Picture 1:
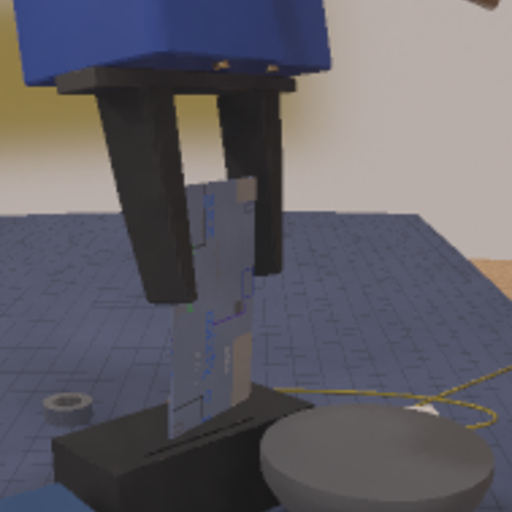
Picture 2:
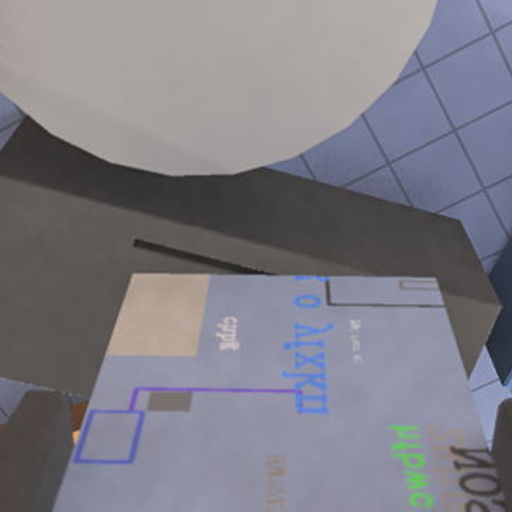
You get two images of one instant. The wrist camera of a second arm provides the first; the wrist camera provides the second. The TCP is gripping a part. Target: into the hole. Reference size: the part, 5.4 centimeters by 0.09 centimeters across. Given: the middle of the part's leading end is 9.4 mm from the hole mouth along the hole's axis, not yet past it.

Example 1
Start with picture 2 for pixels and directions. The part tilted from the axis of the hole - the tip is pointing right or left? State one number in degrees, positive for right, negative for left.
+2
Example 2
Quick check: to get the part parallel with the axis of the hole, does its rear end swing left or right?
right
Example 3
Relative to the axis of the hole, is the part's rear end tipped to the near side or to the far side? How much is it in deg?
near side, 1 degree
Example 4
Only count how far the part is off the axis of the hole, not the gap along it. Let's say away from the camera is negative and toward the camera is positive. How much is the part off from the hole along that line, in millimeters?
+5.3 mm
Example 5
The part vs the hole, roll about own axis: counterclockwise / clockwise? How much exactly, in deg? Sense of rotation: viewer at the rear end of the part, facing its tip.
counterclockwise, 16 degrees
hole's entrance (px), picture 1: [202, 435]
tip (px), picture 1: [212, 416]
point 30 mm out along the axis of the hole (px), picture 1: [201, 360]
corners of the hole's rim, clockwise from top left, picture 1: [145, 454], [251, 417], [254, 418], [147, 456]
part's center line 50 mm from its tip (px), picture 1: [215, 283]
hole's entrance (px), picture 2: [273, 278]
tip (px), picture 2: [284, 277]
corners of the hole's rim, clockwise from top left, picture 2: [138, 239], [407, 309], [404, 316], [135, 247]
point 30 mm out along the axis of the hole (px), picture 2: [277, 368]
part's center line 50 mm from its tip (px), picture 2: [281, 459]
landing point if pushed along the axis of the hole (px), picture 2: [282, 253]
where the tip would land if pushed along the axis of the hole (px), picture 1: [212, 440]
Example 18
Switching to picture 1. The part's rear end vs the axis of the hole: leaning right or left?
right
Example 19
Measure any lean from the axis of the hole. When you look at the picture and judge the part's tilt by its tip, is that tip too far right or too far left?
The tip is too far left.
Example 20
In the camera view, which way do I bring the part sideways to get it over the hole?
To the left
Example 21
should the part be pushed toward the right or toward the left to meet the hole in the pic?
toward the left
